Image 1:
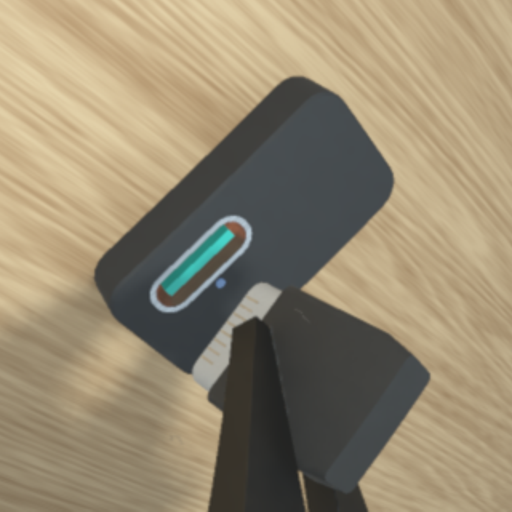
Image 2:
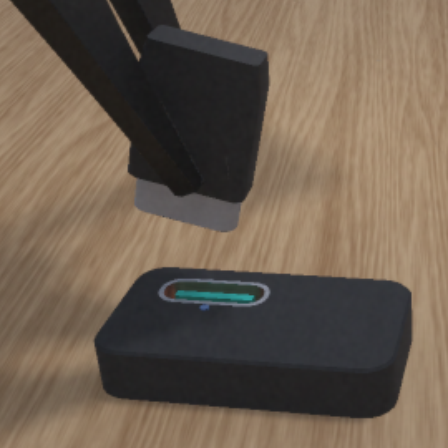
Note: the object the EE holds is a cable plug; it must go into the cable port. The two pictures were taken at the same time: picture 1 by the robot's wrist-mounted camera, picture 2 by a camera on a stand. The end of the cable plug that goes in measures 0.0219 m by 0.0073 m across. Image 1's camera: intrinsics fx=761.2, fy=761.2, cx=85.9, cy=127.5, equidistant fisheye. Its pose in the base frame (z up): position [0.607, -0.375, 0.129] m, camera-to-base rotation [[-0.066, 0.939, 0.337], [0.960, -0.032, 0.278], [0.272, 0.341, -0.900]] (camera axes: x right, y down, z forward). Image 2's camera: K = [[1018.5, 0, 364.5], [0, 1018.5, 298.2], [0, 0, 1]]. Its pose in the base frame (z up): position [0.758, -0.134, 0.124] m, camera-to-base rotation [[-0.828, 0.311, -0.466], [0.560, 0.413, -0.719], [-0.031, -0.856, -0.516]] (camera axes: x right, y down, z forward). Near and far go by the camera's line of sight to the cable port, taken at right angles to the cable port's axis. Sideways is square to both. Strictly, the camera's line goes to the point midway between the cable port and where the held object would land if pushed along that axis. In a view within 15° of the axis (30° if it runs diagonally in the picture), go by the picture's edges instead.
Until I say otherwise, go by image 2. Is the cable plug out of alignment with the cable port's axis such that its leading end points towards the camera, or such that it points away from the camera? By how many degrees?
5° away

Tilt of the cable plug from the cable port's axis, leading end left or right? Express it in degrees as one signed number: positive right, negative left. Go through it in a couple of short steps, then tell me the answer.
Leading end at [186, 214]
30 mm back along its center line: [203, 79]
If it were straight, that would be at [167, 74]
The difference has a component of 35.5 px right
At about 5.25 px/mm, that's 35.5 / 5.25 = 6.8 mm
Its tail end leans asin(6.8 / 30) = 13° that way, so its leading end points left
Final answer: -13

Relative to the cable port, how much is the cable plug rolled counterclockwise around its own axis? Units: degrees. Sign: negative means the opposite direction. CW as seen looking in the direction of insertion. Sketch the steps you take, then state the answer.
Across its leading end, its midline runs from [135, 201] to [236, 227]
Matched to the cable port, that would run from [136, 200] to [236, 228]
So it's rolled about 1° counterclockwise
Final answer: 1
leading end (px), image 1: [234, 334]
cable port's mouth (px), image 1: [201, 265]
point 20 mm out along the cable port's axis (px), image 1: [245, 319]
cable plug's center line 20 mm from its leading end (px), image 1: [306, 380]
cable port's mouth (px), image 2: [214, 292]
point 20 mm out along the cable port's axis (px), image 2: [203, 209]
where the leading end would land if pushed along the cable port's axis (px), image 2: [197, 294]
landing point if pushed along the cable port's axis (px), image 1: [192, 280]
